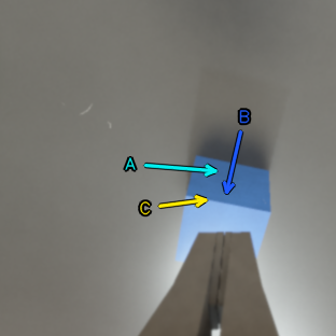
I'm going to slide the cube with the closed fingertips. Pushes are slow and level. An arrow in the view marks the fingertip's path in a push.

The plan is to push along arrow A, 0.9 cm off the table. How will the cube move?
It slides, and turns clockwise by about 35° (seen from above).
